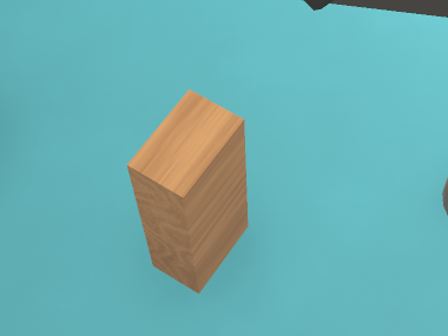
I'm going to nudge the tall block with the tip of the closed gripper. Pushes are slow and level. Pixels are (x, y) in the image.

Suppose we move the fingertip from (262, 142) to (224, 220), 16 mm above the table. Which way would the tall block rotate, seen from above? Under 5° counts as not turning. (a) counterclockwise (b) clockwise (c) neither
b

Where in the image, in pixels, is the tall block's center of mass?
(194, 199)

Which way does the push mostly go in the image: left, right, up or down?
down
